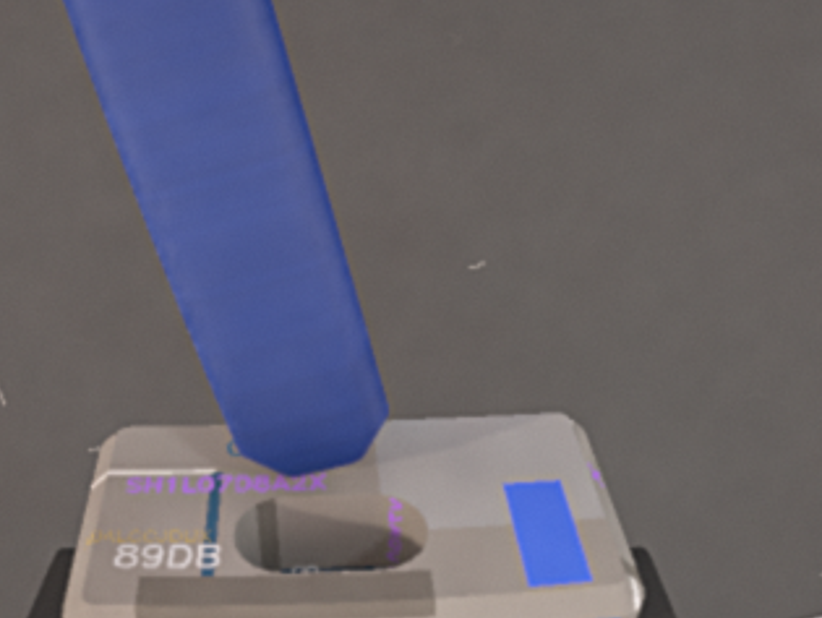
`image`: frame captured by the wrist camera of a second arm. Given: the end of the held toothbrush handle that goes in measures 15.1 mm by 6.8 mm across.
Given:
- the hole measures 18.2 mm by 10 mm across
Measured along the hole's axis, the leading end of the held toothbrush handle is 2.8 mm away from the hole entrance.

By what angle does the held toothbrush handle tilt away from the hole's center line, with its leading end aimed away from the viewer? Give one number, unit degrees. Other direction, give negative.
-0.9
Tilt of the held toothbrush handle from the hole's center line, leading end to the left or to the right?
right
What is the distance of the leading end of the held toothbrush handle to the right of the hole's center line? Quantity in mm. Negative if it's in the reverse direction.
-1
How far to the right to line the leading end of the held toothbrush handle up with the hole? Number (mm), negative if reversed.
1
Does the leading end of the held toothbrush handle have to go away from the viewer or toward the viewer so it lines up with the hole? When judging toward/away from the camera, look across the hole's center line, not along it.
toward
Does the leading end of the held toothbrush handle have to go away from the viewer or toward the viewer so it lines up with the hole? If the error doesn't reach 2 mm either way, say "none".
toward
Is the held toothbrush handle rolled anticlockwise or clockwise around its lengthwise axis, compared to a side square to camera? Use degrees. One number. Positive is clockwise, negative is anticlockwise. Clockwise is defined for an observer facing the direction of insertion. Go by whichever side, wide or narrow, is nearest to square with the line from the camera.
8.9
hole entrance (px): x=330, y=532
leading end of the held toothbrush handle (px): x=322, y=457
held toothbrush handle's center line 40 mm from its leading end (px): x=190, y=68
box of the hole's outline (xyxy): [234, 494, 427, 572]
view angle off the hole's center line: 44.1°
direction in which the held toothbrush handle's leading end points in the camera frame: [0.25, 0.83, 0.50]
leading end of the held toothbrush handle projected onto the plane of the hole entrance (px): x=323, y=478
